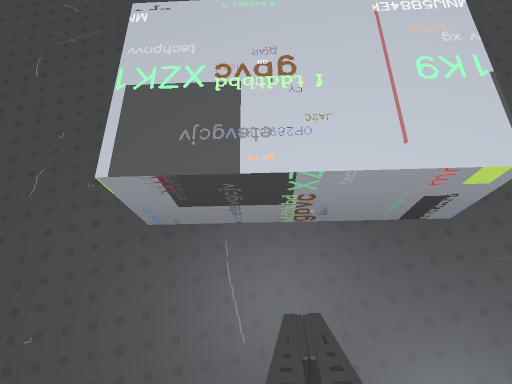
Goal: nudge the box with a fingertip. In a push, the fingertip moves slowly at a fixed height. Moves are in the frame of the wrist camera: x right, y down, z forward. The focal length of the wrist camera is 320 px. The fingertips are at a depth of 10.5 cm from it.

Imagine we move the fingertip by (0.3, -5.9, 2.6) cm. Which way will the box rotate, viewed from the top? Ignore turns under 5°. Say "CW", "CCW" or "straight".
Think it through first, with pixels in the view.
The push goes from (301, 328) to (299, 158).
In the view, it goes mostly up.
The center of mass is at (295, 113).
The push's line passes through the center of mass.
Pushing up, through the center of mass, slides it with almost no turn.
Answer: straight

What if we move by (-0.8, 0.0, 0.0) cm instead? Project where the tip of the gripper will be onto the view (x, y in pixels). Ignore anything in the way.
(277, 328)
